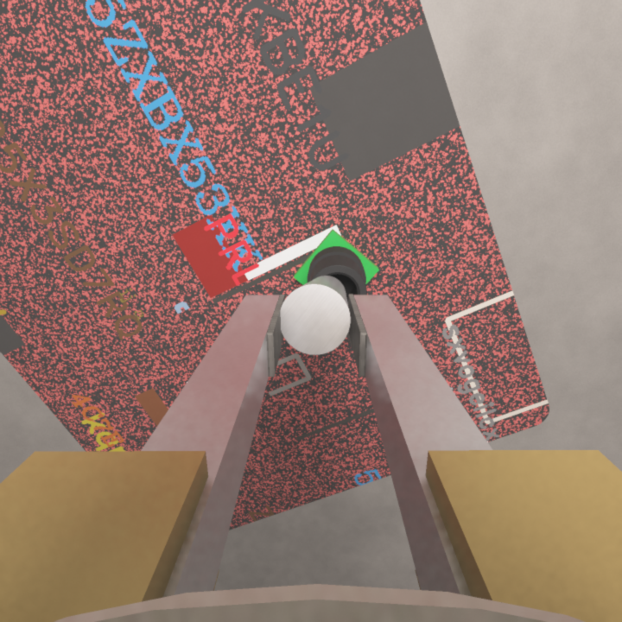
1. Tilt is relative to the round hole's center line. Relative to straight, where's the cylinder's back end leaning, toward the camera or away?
It's leaning toward the camera.

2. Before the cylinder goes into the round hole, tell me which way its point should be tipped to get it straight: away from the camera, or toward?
Toward

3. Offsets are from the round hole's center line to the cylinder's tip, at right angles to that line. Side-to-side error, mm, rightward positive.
-6.8 mm

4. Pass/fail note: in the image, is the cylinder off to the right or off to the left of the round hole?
Off to the left

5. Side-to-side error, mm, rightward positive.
-6.8 mm
